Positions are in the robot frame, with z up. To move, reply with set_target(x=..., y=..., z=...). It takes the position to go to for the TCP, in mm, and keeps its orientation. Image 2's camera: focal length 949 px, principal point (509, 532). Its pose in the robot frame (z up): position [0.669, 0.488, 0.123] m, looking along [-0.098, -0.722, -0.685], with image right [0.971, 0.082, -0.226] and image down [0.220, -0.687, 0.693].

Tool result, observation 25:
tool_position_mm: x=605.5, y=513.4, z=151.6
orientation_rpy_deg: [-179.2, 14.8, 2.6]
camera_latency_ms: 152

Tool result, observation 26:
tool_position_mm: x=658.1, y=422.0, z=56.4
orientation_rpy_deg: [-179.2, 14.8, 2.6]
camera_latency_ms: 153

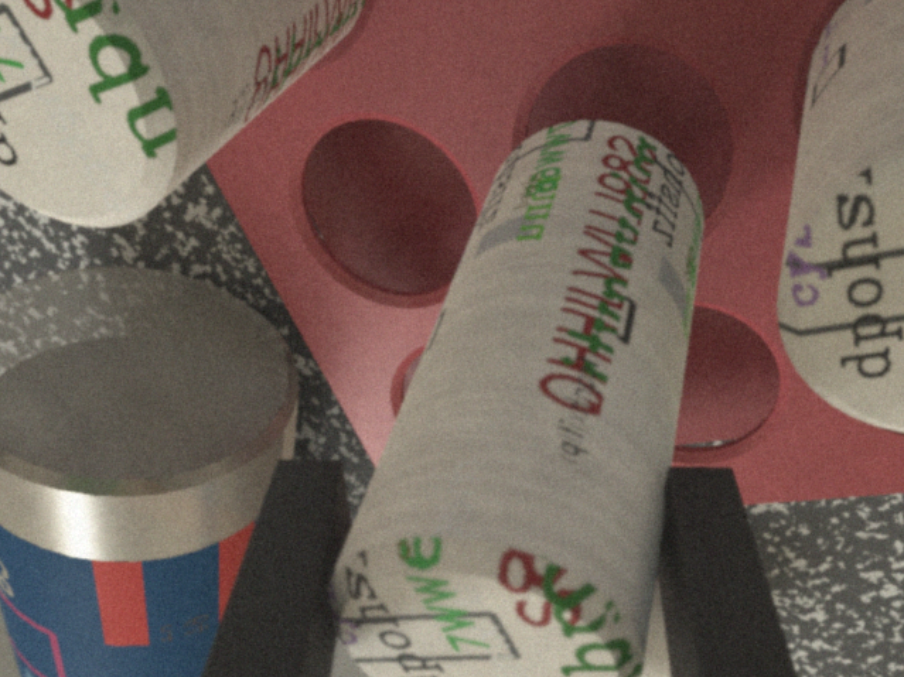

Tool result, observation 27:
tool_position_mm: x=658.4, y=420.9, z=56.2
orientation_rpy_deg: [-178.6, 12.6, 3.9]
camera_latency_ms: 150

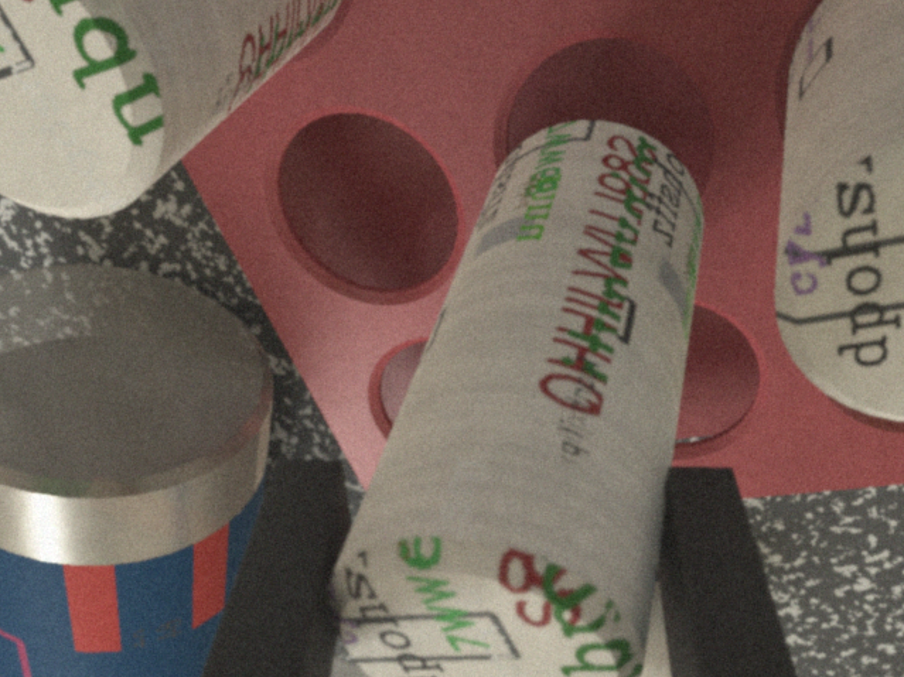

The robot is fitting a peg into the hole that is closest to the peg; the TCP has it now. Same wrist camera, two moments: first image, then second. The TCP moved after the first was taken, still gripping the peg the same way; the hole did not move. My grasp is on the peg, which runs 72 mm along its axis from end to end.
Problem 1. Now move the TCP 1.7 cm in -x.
set_target(x=641.4, y=420.9, z=56.2)

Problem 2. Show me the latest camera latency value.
150 ms
